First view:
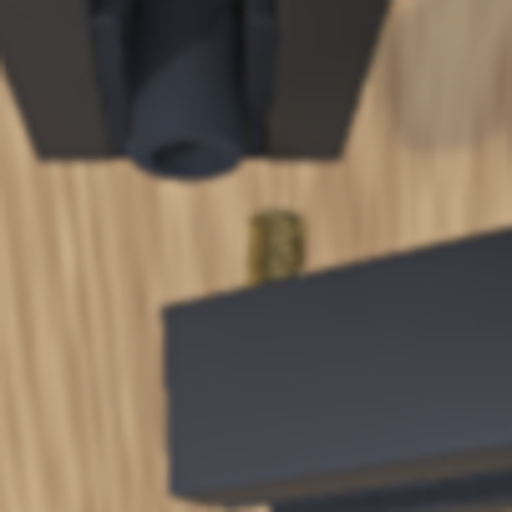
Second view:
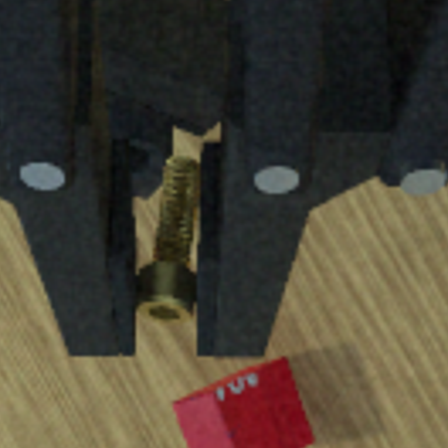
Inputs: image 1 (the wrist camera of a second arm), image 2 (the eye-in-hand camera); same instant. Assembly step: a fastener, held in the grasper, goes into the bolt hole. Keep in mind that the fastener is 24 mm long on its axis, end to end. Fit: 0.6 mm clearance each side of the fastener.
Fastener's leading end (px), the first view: (278, 220)
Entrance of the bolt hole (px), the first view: (187, 158)
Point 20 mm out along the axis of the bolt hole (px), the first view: (186, 356)
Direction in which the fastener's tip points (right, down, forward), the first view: [0.06, -0.96, 0.27]
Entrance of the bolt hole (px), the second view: (131, 159)
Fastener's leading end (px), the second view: (184, 166)
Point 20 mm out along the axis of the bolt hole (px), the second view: (122, 274)
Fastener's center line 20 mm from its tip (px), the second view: (167, 286)
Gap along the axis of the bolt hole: 4.1 mm
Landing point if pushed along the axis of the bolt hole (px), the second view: (186, 142)
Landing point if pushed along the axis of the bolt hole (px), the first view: (277, 181)

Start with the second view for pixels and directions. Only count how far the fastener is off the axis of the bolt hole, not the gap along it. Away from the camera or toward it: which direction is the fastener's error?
Toward the camera.

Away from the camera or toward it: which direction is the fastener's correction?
Away from the camera.

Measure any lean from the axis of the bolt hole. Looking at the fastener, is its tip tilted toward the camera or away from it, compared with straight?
toward

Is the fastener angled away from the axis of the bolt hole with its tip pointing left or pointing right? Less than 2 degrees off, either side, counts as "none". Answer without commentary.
Right

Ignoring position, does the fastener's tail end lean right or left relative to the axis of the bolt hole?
Left
